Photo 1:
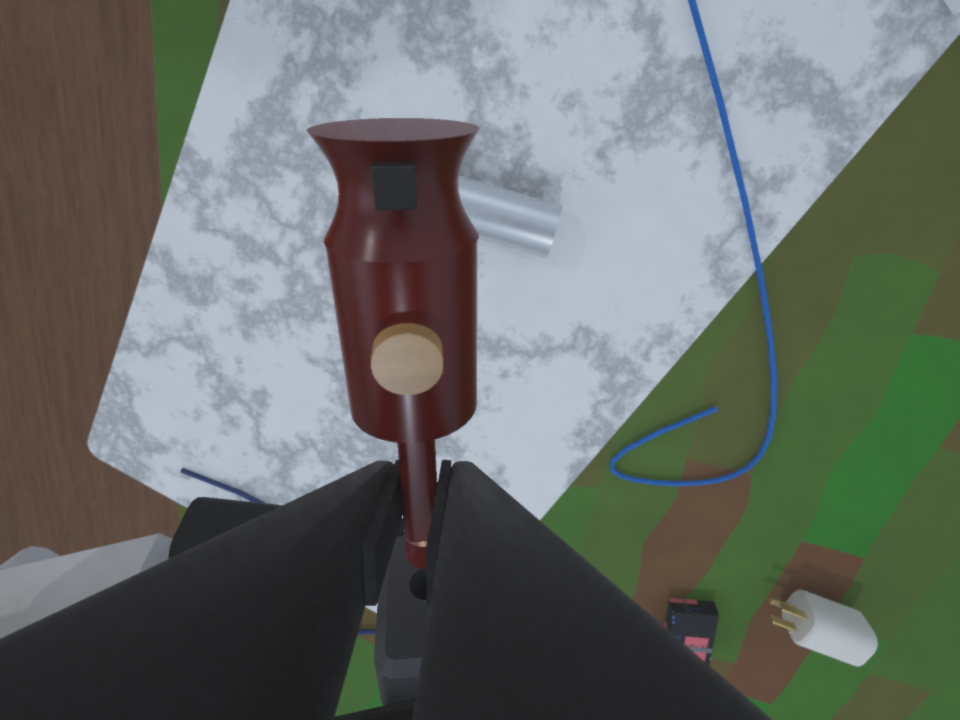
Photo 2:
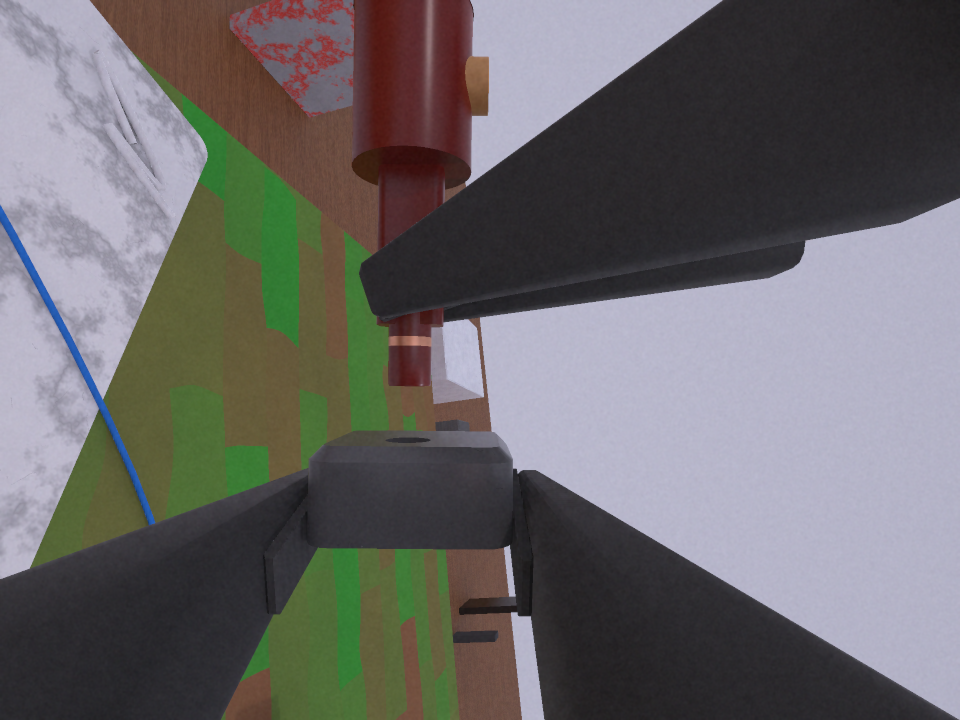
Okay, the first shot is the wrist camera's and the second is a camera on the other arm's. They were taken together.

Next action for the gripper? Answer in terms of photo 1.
It's lined up and straight, so slide it straight in.
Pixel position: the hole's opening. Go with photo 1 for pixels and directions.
(427, 583)
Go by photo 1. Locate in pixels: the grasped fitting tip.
(425, 554)
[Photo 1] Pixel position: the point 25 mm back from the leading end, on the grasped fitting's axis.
(418, 465)
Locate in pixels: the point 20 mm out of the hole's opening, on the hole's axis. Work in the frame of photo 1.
(423, 520)
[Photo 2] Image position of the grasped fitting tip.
(409, 385)
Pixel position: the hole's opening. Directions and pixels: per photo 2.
(408, 440)
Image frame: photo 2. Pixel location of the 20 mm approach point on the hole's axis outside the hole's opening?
(409, 330)
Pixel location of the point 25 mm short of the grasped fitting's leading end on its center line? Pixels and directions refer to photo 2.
(411, 249)
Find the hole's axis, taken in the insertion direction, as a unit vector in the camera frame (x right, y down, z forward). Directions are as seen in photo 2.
[-0.01, 1.00, -0.03]
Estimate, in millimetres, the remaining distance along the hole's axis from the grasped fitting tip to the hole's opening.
9.9 mm
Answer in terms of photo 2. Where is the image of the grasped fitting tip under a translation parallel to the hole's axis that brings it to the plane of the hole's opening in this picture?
(408, 440)
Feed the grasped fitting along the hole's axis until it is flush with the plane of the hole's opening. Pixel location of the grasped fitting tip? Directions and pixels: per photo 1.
(427, 583)
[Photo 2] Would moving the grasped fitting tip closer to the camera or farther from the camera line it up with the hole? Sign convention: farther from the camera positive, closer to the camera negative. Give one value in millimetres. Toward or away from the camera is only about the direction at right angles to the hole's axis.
0.0
